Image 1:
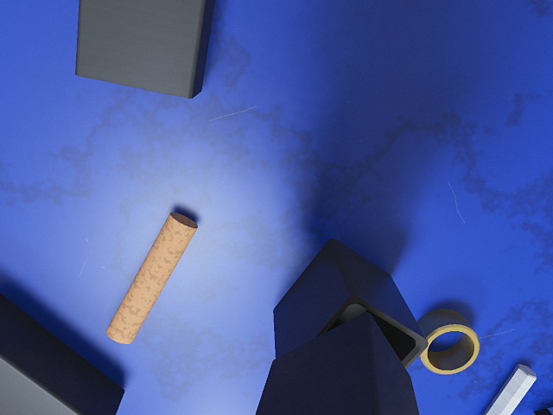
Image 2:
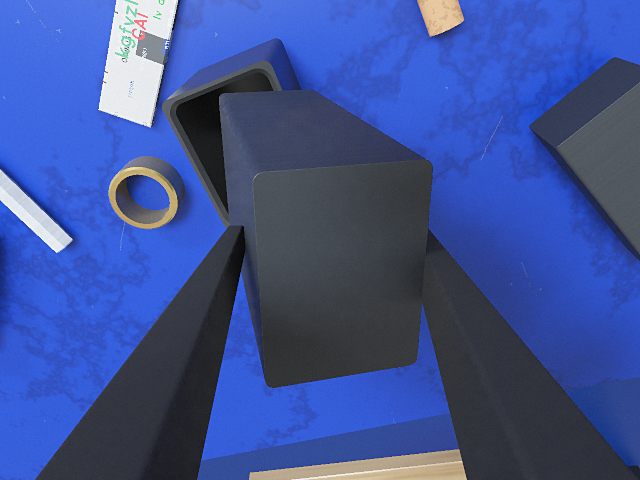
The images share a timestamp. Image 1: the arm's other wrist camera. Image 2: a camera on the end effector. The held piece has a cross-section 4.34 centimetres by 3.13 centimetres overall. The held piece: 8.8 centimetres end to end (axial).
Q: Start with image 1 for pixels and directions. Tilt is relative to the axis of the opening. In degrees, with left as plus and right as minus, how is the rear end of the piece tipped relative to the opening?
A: +8.5°
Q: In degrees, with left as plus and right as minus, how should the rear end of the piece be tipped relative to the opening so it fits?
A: -8.5°
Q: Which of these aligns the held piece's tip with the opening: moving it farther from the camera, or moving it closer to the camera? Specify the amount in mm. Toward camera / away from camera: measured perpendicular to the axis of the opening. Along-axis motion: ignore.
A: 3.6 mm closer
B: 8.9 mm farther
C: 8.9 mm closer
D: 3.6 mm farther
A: B
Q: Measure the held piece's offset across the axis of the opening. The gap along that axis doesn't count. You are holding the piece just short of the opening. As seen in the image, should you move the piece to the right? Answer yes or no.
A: Yes
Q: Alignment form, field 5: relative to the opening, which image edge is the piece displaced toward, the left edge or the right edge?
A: Left edge
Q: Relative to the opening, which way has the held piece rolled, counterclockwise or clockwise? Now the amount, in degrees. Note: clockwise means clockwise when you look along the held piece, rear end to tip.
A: clockwise, 21.3 deg
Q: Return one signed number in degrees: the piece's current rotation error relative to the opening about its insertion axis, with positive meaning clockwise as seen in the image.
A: 21.3
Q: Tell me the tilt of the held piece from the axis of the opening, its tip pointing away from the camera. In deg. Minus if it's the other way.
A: 11.5
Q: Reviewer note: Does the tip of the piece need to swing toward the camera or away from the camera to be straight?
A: The tip needs to swing 11.5° toward the camera.
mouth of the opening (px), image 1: (351, 364)
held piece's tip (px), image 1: (339, 370)
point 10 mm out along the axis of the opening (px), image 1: (356, 382)
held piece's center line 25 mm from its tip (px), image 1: (338, 412)
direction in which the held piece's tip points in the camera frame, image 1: [0.16, -0.19, 0.97]
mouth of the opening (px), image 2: (246, 152)
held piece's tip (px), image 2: (271, 158)
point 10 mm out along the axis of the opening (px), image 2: (242, 161)
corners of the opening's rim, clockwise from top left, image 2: (170, 108), (264, 70), (316, 192), (231, 222)
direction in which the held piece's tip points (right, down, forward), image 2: [-0.23, -0.39, 0.89]
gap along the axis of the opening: 11.8 mm
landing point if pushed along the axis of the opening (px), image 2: (274, 146)
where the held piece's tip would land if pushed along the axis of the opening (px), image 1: (335, 350)
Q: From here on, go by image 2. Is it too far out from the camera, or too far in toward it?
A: Too far in toward the camera, 5.2 mm.
